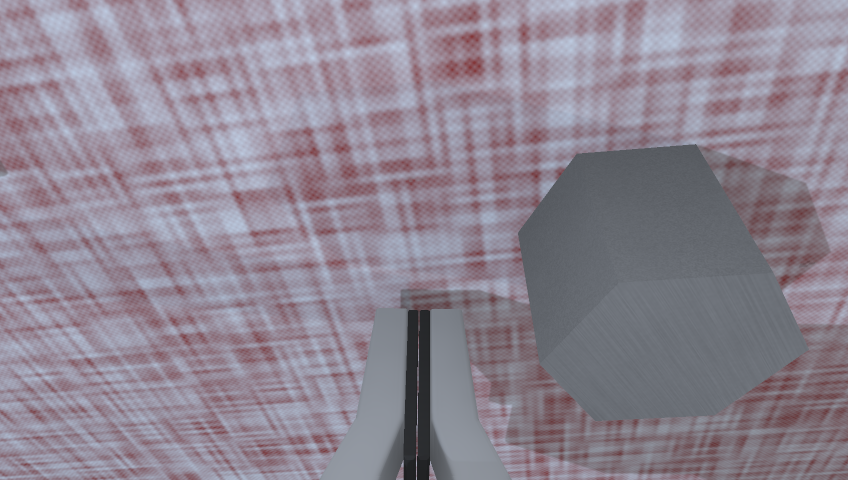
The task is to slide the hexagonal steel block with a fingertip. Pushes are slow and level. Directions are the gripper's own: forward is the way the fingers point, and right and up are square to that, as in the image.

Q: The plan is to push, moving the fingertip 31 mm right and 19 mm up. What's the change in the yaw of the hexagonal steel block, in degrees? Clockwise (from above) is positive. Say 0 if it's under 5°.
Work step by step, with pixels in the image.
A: The push goes from (418, 331) to (577, 273).
In the image, it goes mostly right.
The center of mass is at (645, 283). Projected to the push's height, it's at (633, 251).
The push's line passes through the center of mass.
Pushing right, through the center of mass, slides it with almost no turn.
Answer: 0
